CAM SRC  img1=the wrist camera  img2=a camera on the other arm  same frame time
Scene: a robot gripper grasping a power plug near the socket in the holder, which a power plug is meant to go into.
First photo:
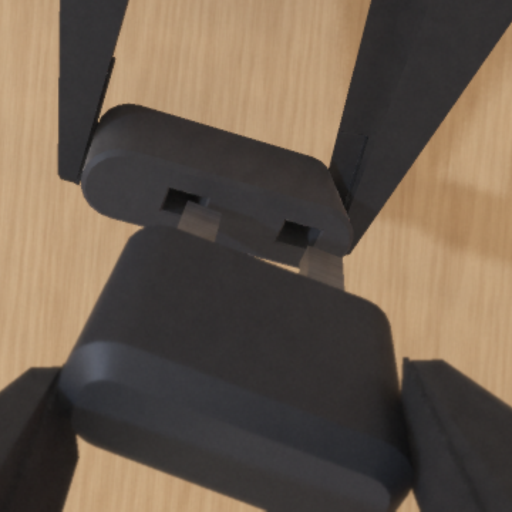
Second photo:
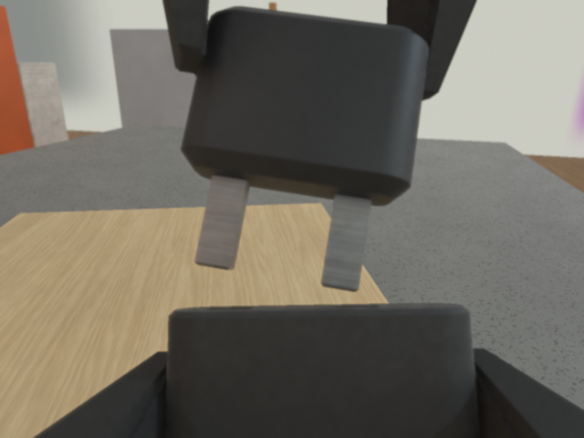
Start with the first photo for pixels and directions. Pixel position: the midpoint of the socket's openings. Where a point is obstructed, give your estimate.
(242, 221)

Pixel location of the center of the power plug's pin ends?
(261, 237)

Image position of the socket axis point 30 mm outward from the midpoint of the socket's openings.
(259, 338)

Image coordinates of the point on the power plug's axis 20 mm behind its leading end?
(250, 308)

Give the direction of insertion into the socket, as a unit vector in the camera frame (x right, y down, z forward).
[-0.02, -0.48, 0.88]

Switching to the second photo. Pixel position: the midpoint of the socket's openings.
(292, 307)

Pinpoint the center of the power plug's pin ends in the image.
(275, 278)

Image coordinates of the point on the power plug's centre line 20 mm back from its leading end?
(295, 168)

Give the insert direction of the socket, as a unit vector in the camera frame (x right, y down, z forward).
[0.02, 0.99, -0.14]

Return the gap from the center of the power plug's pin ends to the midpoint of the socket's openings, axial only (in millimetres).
5.0

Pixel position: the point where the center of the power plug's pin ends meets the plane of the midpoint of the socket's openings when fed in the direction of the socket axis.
(276, 308)

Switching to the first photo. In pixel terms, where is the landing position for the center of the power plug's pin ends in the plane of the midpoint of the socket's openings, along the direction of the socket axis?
(258, 221)

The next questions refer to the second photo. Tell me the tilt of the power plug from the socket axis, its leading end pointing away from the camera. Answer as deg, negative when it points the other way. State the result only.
0

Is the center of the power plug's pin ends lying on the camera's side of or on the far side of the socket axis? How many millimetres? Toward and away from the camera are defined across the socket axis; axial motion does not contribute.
0.7 mm to the camera's side

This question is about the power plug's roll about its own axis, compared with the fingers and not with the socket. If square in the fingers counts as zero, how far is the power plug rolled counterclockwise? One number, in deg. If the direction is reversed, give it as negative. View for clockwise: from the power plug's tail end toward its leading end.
-21

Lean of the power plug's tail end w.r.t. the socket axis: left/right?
right
